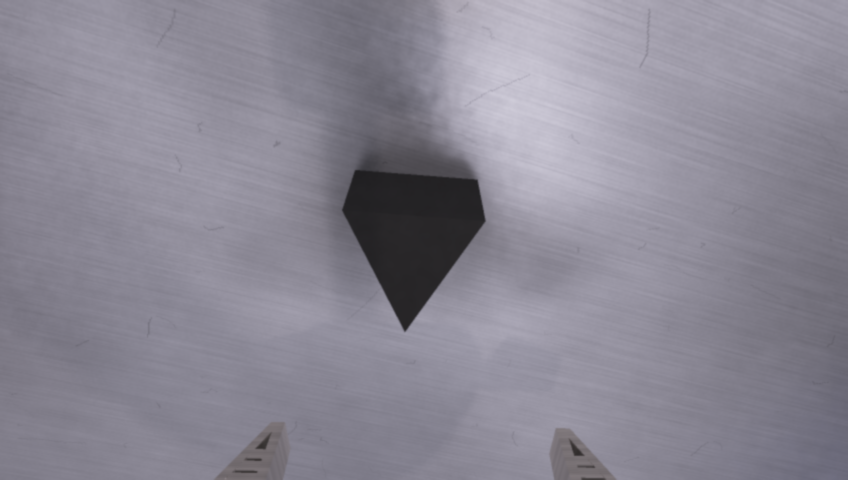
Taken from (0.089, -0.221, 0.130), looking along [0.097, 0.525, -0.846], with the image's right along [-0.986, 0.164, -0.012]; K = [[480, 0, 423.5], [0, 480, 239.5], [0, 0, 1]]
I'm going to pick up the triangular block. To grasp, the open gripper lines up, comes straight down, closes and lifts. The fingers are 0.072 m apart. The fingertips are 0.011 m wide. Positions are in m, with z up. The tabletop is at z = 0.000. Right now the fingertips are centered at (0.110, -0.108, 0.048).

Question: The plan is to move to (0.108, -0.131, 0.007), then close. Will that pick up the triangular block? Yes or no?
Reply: Yes

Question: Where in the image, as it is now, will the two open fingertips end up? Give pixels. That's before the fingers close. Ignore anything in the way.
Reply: (303, 275) and (529, 280)

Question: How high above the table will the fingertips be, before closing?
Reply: 0.007 m
